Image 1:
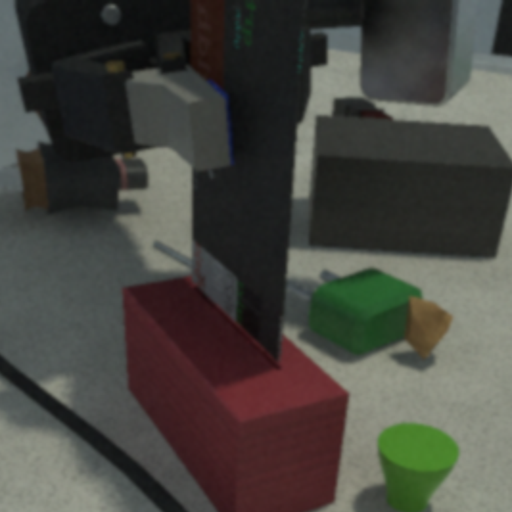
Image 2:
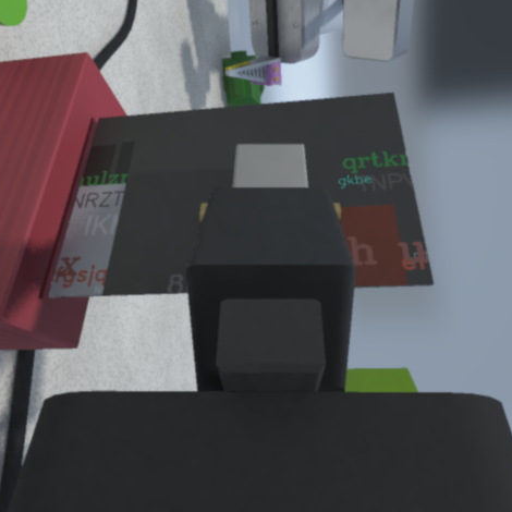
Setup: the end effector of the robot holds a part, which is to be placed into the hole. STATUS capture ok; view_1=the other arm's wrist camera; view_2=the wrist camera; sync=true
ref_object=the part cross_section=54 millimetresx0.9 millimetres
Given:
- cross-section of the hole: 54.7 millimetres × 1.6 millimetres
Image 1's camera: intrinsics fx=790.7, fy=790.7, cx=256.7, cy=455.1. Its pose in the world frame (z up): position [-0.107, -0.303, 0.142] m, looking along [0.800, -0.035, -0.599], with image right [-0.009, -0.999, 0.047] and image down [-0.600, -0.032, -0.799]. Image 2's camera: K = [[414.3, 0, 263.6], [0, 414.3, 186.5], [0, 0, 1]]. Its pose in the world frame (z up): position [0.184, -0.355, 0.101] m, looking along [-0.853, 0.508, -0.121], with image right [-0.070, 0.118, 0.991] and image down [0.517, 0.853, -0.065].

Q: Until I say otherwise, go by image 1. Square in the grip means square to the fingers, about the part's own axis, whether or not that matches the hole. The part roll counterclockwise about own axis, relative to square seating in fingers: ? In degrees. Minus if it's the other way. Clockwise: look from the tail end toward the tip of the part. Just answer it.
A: 10
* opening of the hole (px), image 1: (233, 323)
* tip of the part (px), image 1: (232, 318)
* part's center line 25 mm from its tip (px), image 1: (235, 232)
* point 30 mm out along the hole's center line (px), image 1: (236, 219)
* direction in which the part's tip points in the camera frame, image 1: [-0.04, 0.80, 0.60]
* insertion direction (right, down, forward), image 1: [-0.05, 0.80, 0.60]
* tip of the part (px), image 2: (77, 196)
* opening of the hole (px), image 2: (71, 196)
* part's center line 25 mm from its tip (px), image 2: (167, 191)
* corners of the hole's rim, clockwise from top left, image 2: (92, 118), (94, 121), (44, 296), (40, 294)
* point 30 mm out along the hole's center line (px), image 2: (179, 189)
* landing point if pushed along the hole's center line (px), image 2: (71, 197)
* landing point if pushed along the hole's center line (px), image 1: (232, 323)
